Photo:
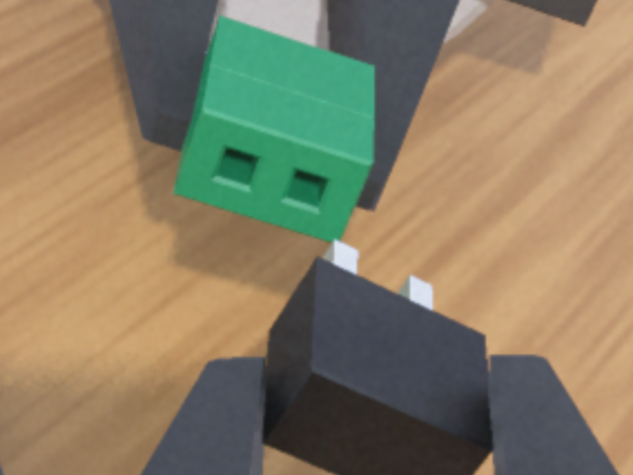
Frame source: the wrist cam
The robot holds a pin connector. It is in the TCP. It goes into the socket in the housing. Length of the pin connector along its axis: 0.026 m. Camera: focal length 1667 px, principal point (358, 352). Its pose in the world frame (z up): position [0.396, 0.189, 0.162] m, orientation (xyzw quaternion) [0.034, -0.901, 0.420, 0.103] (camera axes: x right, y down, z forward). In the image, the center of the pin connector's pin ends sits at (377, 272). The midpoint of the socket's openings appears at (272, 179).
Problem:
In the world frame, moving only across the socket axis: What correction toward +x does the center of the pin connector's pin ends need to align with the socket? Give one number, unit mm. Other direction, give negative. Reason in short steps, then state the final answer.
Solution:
Move to the right ≈ -11.1 mm, along [-0.99, 0.04, 0.15]
Move away from the viewer ≈ 7.0 mm, along [-0.15, 0.07, -0.99]
x: -11.1 × -0.99 + 7.0 × -0.15 = 9.9 mm
Answer: 9.9

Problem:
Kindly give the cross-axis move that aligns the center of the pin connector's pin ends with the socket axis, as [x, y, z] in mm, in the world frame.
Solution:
[9.9, 0.0, -8.6]

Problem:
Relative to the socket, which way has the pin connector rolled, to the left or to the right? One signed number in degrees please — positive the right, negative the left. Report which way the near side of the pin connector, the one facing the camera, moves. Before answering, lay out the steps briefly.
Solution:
Across its tip, its midline runs from (328, 249) to (425, 294)
Matched to the socket, that would run from (324, 256) to (429, 288)
So it's rolled about 9° to the right
Answer: 9

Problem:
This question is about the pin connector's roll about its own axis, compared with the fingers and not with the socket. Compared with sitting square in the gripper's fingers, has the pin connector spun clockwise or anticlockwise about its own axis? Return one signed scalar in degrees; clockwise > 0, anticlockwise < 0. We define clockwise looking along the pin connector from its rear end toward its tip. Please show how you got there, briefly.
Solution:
Across its tip, its midline runs from (328, 249) to (425, 294)
Square in the fingers, that would run from (321, 272) to (432, 271)
So it's rolled about 30° clockwise
Answer: 30

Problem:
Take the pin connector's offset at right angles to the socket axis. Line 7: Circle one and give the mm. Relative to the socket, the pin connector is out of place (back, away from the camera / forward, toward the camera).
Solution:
Forward, toward the camera, 7.0 mm

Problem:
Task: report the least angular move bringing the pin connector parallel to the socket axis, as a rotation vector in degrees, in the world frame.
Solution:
[0, 0, 0]

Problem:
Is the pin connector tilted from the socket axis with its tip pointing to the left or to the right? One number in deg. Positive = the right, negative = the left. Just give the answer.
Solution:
0

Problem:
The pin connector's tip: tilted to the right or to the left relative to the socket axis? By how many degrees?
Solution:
0 degrees

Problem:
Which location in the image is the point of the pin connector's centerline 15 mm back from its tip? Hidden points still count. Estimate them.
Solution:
(377, 368)

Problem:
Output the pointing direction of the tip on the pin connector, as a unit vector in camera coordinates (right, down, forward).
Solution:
[0.01, -0.59, 0.81]

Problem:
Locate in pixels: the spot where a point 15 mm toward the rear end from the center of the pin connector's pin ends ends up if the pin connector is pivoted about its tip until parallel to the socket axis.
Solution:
(376, 367)

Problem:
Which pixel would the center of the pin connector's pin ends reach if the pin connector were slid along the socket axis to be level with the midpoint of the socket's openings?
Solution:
(377, 129)

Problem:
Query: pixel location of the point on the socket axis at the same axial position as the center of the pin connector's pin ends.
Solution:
(256, 326)
